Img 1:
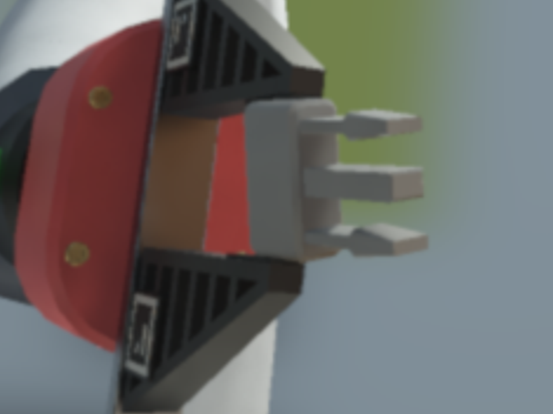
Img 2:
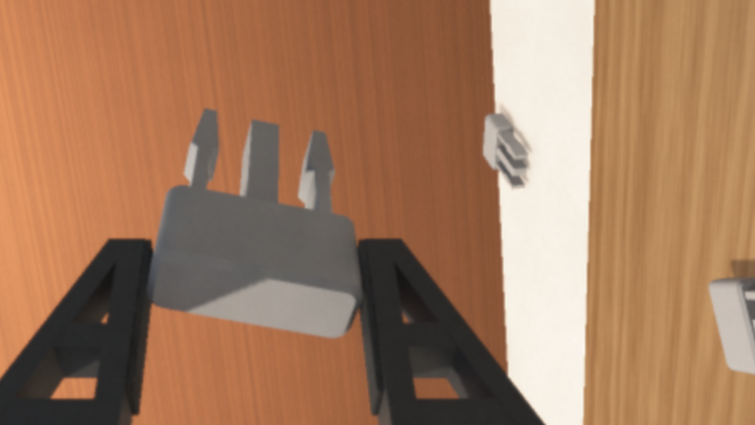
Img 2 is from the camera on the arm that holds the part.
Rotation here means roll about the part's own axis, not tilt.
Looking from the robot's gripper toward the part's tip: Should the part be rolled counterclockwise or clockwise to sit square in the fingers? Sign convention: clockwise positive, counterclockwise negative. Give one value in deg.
-12
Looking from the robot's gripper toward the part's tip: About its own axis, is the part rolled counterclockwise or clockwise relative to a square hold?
Clockwise
